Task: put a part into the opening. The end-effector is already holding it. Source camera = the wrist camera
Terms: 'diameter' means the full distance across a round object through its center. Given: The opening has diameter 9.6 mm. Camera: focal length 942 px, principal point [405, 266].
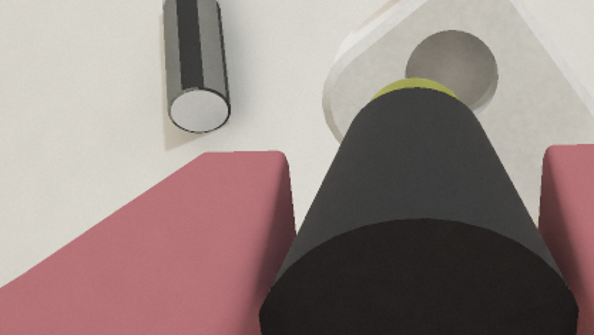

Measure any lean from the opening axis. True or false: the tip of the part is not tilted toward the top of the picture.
False
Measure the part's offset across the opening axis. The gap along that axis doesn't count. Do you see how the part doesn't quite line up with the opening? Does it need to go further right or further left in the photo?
It needs to go further right.
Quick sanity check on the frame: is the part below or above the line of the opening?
Below
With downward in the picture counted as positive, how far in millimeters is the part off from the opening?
+1.5 mm
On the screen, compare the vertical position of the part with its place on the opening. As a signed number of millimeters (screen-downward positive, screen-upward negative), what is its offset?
+1.5 mm
